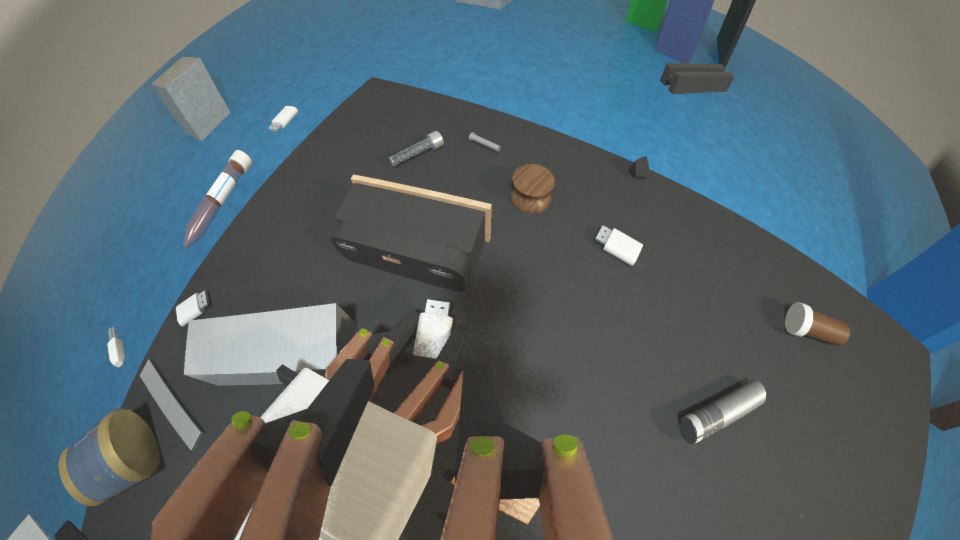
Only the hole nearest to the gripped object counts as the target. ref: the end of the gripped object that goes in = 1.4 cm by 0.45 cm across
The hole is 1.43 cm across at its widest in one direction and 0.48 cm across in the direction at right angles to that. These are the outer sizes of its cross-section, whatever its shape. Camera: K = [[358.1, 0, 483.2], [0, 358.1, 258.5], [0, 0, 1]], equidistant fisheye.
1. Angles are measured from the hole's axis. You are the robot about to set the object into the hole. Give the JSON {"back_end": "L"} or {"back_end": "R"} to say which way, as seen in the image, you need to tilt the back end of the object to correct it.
{"back_end": "L"}

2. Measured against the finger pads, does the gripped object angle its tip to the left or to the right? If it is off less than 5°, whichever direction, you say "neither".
left

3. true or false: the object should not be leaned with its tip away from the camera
false

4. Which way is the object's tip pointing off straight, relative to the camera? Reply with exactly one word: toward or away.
toward
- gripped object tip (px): (438, 301)
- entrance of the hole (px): (440, 273)
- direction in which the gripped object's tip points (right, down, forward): [0.14, -0.93, 0.33]
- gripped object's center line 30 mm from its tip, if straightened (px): (422, 346)
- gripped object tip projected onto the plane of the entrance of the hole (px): (447, 277)
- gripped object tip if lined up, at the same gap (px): (431, 298)
